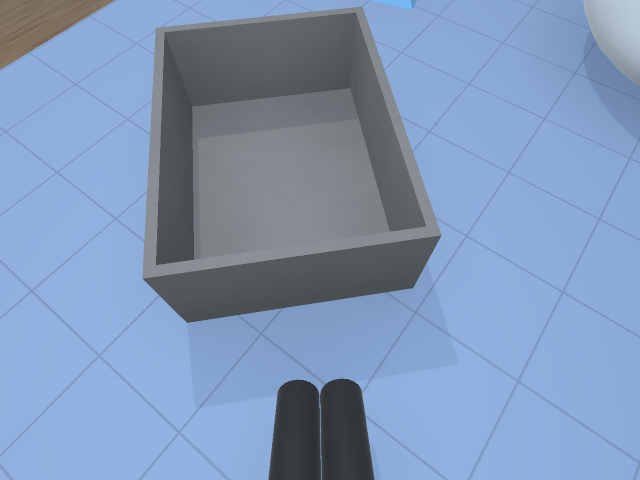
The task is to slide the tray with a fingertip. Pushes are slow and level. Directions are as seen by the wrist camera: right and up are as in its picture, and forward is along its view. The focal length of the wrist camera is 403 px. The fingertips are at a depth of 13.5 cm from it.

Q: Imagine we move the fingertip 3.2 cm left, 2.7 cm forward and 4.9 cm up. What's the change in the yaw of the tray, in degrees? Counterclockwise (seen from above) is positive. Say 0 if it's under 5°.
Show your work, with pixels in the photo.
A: The push goes from [319, 402] to [239, 254].
In the photo, it goes mostly up.
The center of mass is at [281, 162].
The push's line passes left of the center of mass.
Pushing up, left of the center of mass, turns it clockwise.
Answer: -12
